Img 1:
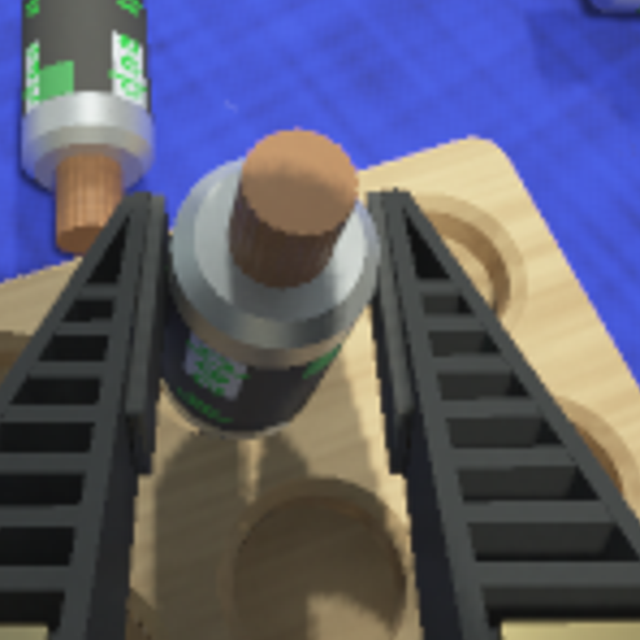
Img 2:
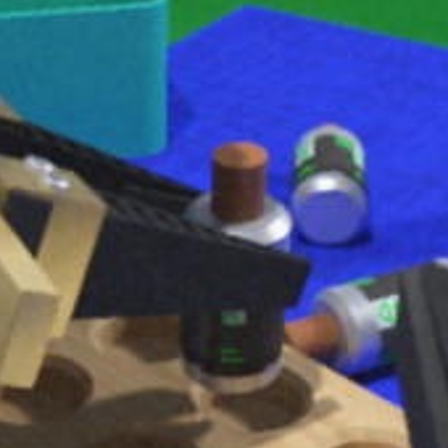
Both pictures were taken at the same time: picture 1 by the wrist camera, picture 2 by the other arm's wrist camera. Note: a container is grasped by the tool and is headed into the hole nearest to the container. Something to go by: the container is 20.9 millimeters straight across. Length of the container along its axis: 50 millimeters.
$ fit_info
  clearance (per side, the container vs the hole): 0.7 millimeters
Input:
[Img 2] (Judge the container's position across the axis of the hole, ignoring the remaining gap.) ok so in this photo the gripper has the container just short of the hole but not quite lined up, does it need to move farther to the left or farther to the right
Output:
farther to the right
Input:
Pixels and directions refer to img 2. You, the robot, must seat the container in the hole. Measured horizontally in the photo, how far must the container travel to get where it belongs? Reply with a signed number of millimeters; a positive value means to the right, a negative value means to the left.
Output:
+4.7 mm
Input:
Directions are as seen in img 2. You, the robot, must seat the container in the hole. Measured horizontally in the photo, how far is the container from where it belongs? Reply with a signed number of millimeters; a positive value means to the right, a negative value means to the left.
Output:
-4.7 mm
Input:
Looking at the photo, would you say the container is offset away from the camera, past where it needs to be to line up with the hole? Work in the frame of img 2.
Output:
No
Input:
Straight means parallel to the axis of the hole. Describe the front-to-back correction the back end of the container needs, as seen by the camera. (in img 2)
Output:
Leaning away from the camera
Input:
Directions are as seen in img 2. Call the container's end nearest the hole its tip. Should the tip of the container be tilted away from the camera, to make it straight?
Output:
No
